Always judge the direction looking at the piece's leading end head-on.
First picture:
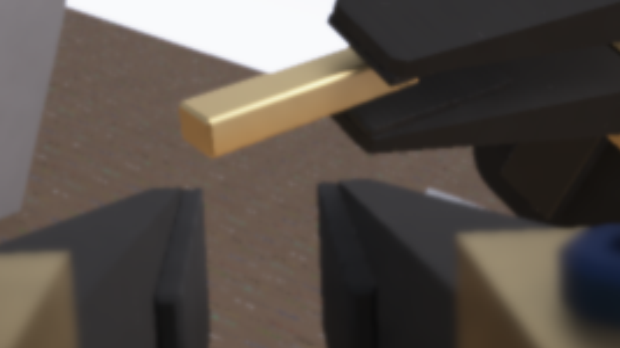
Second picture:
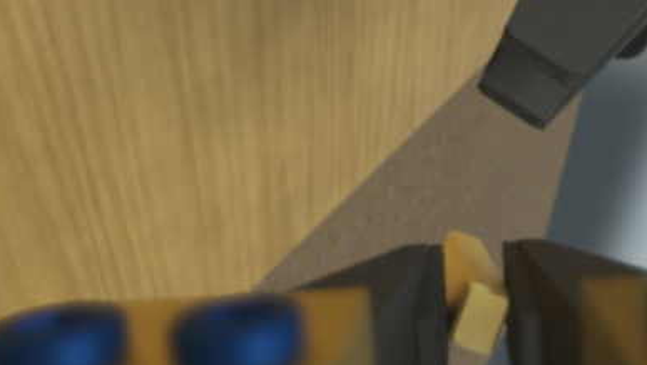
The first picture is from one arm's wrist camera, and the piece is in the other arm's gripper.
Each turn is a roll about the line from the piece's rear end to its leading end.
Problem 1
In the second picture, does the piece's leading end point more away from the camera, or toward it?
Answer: away

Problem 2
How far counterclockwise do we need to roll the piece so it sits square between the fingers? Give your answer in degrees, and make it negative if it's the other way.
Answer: -23

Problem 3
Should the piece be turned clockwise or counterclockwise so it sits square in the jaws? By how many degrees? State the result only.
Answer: clockwise, 23°
